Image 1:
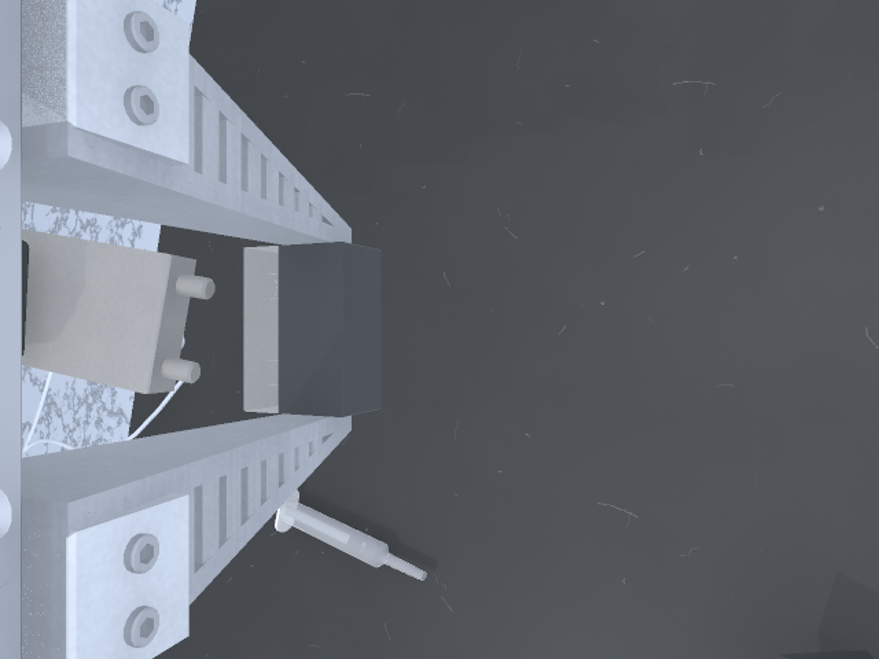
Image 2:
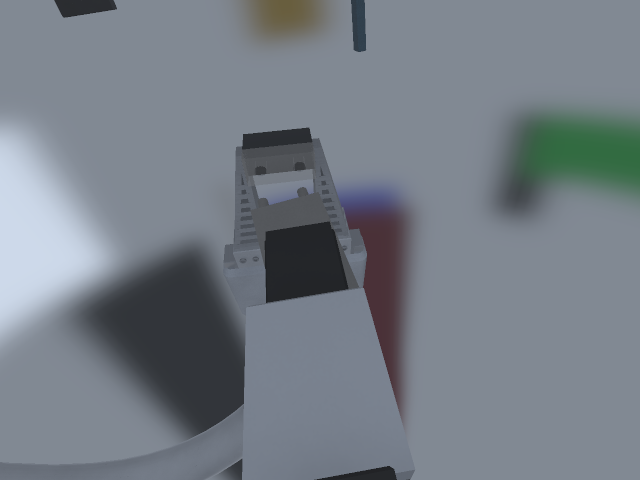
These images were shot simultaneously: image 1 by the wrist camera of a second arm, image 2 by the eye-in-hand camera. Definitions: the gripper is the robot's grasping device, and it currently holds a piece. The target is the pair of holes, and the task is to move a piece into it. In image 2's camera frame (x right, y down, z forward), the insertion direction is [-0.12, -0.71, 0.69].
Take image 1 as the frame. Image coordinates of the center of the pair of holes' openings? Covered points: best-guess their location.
[267, 329]
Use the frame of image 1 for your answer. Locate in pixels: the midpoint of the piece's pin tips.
[203, 331]
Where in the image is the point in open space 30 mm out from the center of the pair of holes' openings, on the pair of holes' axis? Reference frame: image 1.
[164, 329]
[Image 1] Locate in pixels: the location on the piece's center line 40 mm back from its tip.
[55, 301]
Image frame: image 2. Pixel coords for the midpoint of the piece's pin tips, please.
[282, 195]
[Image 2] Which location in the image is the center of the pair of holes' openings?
[280, 169]
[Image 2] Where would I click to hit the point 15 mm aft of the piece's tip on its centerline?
[290, 219]
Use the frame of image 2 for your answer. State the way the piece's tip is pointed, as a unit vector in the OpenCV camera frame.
[-0.30, -0.78, 0.55]
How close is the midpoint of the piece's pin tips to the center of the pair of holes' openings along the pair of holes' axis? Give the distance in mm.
13.6 mm
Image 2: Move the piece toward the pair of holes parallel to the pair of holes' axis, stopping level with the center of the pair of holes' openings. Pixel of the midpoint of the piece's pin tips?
[280, 178]
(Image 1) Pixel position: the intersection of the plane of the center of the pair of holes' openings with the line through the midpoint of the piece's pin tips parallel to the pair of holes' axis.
[252, 331]
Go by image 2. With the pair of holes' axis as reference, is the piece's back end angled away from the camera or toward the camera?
away
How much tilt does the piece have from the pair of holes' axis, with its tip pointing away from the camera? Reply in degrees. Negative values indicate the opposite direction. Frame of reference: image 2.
-9
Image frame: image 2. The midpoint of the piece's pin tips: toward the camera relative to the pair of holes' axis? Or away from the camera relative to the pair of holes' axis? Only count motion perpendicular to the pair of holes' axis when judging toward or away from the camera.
away
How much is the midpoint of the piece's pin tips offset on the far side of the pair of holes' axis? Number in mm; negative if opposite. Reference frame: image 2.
5.0
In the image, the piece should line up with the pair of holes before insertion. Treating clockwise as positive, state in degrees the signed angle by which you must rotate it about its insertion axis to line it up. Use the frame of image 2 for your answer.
+2°
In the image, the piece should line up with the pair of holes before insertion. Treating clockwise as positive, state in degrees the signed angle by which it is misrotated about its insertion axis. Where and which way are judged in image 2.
-2°
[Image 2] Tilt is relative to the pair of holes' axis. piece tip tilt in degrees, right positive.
-11
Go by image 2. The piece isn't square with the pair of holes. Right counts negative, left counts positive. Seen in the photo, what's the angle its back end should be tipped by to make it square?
11°
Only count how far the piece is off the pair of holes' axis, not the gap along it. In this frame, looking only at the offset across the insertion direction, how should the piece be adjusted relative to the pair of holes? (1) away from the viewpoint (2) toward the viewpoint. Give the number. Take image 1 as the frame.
1
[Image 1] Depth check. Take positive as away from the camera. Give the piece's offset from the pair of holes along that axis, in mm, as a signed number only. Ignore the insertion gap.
-5.0
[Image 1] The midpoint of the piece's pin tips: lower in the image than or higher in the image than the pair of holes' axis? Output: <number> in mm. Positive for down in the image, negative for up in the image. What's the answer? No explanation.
0.4
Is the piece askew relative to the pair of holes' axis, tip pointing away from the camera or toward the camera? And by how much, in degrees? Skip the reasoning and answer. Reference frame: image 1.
away, 9 degrees
